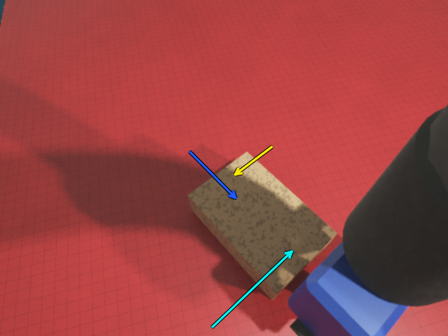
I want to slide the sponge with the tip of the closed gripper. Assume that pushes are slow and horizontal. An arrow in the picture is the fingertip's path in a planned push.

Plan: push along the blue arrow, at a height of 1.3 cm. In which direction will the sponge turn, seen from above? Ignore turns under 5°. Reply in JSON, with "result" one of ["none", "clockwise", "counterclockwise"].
{"result": "none"}
